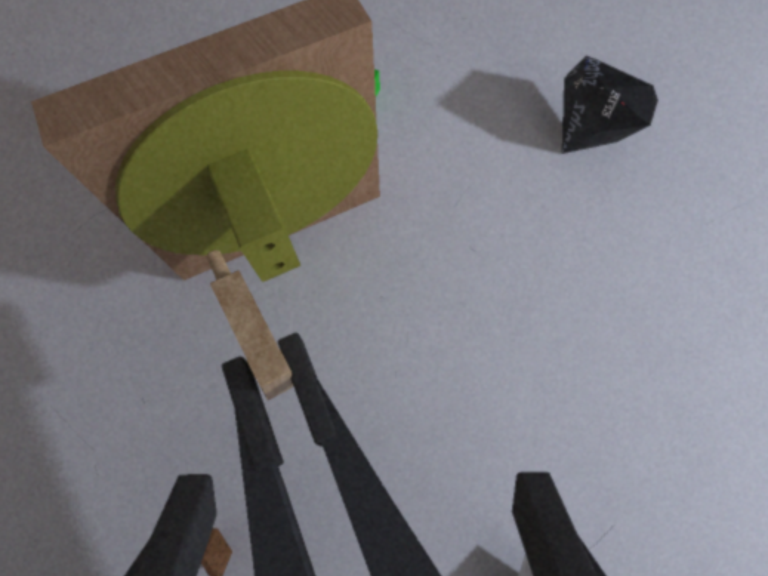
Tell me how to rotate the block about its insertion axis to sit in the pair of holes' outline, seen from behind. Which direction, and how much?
Counterclockwise, 7.6 degrees
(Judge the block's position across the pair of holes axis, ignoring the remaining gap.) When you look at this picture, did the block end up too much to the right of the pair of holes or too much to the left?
left
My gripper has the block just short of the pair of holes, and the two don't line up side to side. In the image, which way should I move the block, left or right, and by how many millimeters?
Right, 19.4 mm
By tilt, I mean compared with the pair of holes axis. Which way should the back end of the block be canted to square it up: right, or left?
It should be canted left.
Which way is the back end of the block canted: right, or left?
It's canted right.
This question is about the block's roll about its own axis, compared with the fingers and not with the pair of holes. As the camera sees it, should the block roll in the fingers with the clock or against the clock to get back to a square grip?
against the clock
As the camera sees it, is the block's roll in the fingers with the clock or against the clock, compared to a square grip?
with the clock
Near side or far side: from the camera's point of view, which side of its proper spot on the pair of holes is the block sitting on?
Near side
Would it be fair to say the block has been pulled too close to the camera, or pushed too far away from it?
pulled
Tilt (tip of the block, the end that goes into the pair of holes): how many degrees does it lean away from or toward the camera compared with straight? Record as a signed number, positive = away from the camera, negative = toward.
-4.2°
